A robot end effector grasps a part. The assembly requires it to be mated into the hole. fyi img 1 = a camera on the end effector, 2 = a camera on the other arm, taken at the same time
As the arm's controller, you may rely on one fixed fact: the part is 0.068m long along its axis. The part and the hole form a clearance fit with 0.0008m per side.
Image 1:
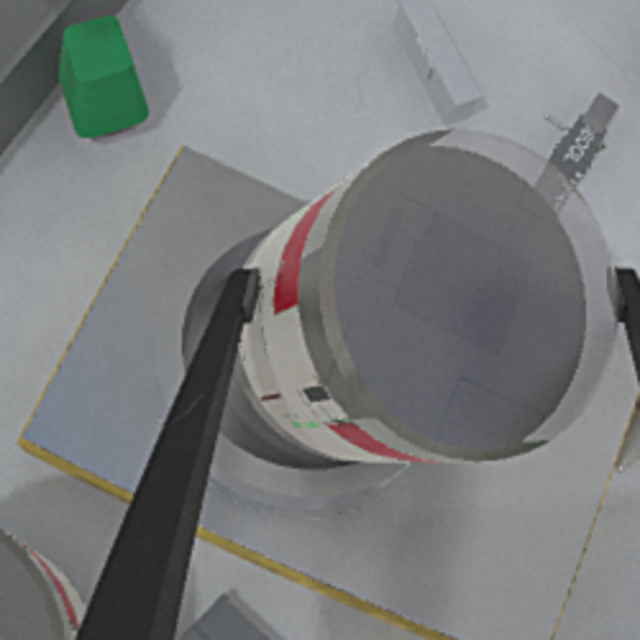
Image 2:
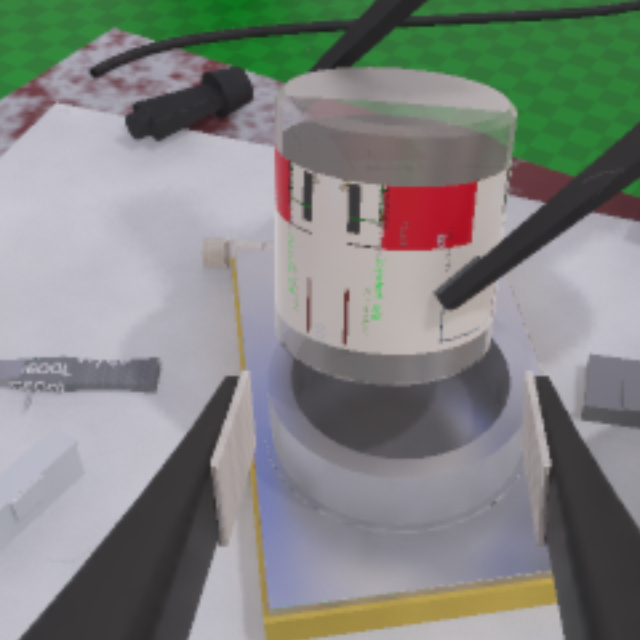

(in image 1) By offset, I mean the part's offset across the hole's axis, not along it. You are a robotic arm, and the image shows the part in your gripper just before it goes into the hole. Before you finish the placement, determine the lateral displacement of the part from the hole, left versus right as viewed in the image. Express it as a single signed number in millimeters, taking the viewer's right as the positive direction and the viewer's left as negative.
+8.3 mm

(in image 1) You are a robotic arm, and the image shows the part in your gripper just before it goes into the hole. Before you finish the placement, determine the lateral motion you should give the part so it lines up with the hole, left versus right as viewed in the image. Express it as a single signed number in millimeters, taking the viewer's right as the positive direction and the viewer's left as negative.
-8.3 mm

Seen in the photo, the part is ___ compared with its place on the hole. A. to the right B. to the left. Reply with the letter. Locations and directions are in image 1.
A

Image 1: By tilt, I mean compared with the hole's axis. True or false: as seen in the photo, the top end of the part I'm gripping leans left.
False

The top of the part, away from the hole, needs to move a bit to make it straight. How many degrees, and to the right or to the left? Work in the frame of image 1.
16° to the left

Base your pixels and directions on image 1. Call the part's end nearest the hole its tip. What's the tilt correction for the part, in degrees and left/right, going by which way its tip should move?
16° right

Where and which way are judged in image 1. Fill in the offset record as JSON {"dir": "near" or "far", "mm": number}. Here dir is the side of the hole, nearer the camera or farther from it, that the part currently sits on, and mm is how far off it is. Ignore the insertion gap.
{"dir": "far", "mm": 3.4}

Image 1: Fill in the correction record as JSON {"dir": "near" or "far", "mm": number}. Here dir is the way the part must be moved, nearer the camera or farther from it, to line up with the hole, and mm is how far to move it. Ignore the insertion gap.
{"dir": "near", "mm": 3.4}

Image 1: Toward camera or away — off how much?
3.4 mm away from the camera.

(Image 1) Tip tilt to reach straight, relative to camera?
6° toward the camera.

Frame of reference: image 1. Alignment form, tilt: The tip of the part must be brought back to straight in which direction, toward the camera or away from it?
The tip must be brought back 6° toward the camera.
